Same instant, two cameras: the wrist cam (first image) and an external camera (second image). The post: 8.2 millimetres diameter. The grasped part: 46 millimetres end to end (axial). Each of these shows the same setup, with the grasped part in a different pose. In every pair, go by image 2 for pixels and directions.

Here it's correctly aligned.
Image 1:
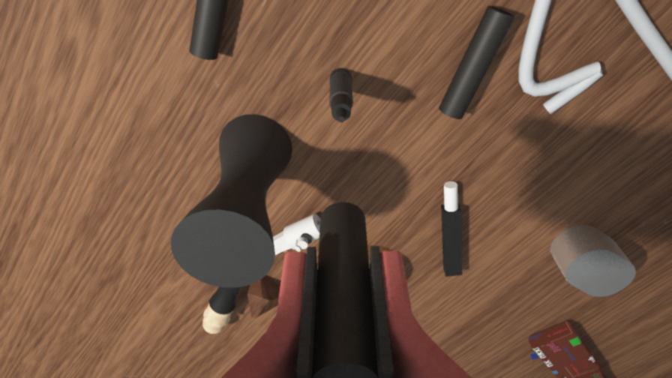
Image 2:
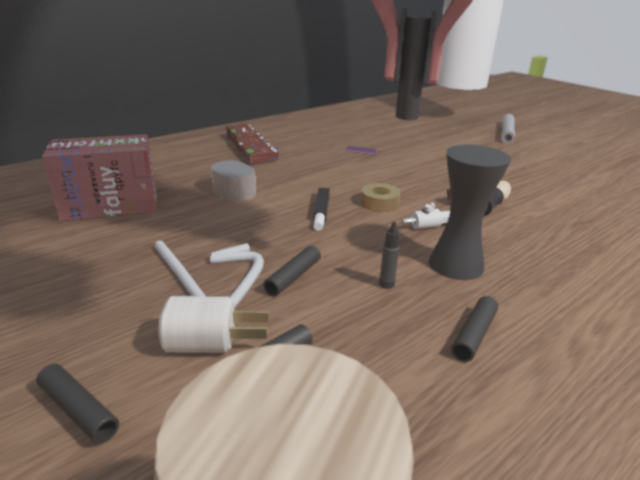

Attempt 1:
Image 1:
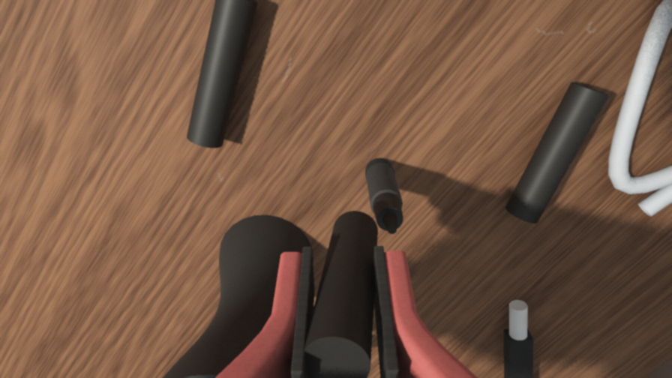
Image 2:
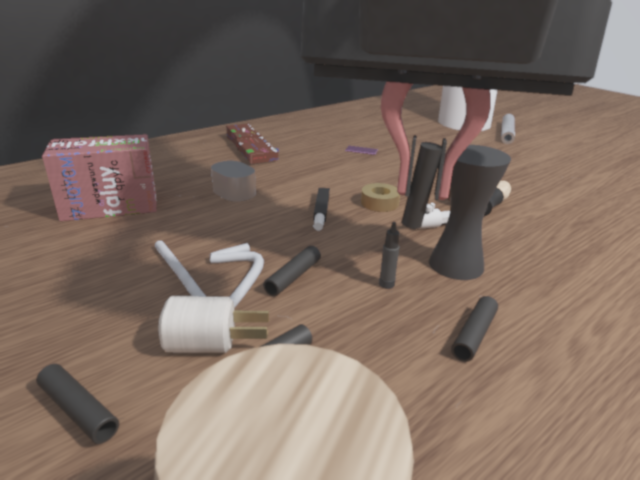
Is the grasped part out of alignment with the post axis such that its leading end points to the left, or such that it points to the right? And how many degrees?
left, 6°
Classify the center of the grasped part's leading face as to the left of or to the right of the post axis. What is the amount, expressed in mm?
right, 9.6 mm

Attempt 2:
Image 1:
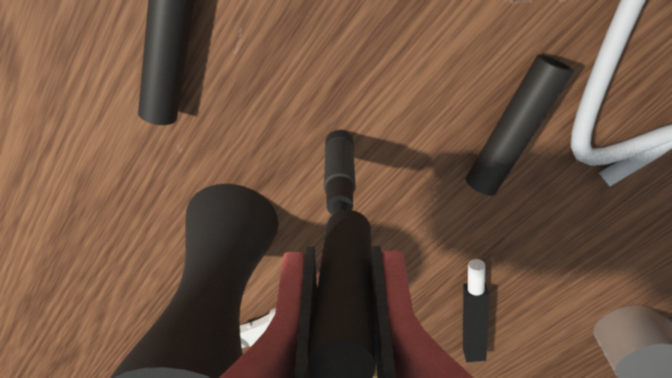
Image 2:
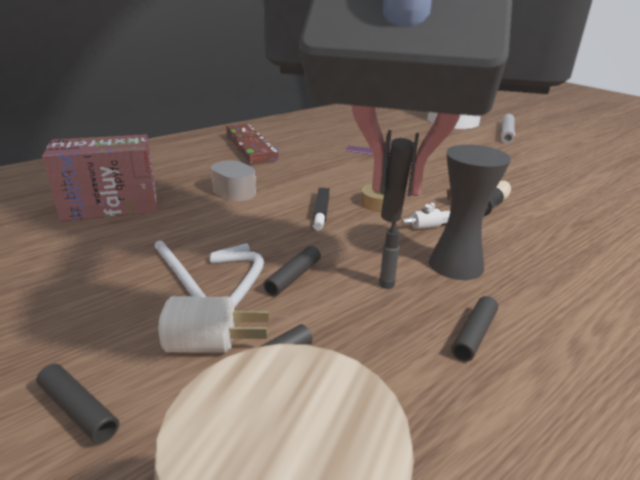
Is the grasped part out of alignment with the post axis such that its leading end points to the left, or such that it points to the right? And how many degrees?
left, 2°
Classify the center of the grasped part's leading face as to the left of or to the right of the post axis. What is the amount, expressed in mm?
left, 2.2 mm

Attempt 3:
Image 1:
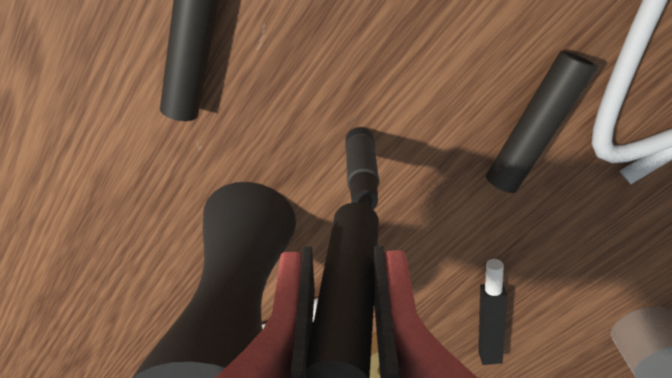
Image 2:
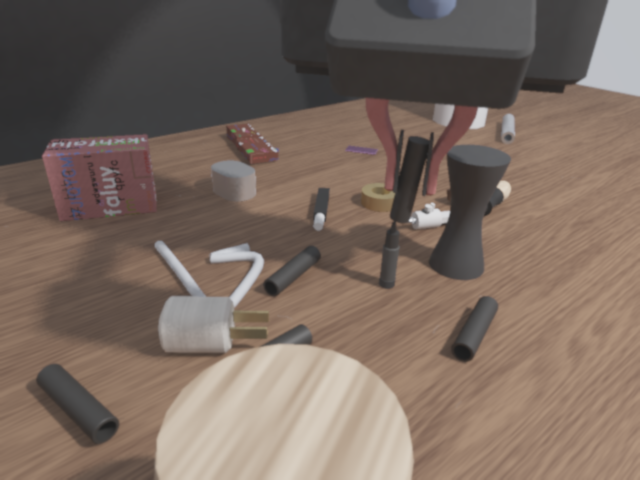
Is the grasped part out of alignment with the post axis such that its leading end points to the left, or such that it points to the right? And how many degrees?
left, 6°
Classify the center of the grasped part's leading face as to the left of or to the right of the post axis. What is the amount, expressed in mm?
right, 2.6 mm

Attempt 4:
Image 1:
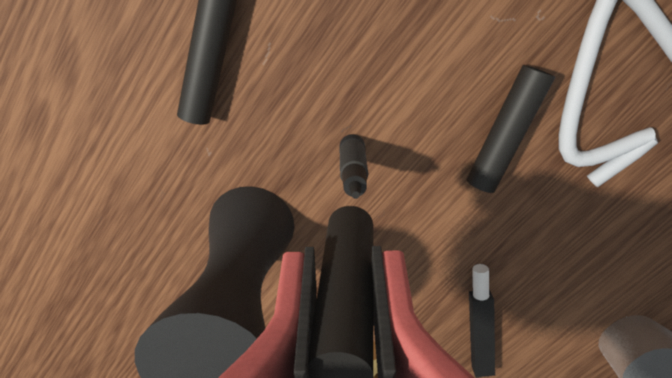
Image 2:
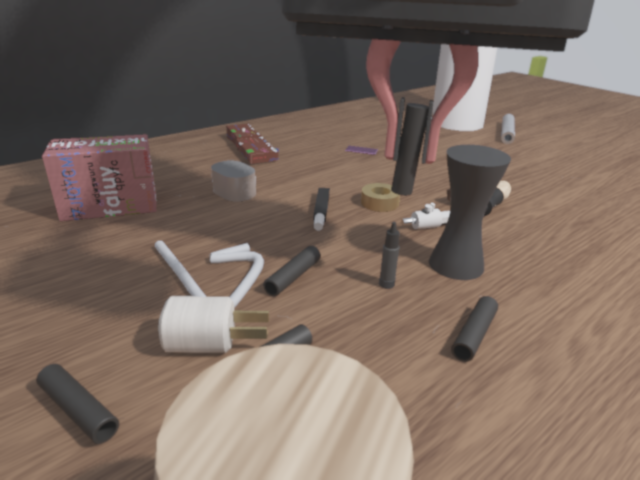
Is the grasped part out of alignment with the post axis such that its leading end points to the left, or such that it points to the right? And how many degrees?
left, 4°
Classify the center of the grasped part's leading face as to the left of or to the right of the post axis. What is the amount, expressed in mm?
right, 1.9 mm

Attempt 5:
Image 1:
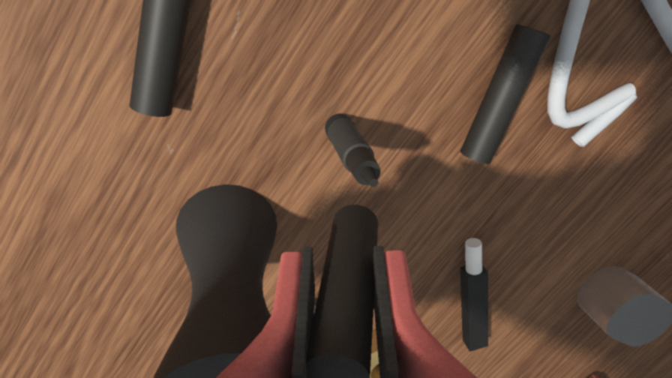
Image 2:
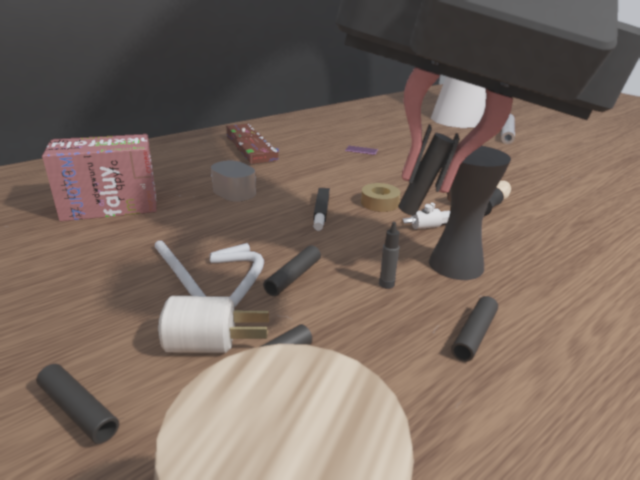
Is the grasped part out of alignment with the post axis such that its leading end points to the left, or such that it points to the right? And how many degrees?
left, 19°
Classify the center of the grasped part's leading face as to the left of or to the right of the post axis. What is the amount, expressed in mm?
right, 6.3 mm
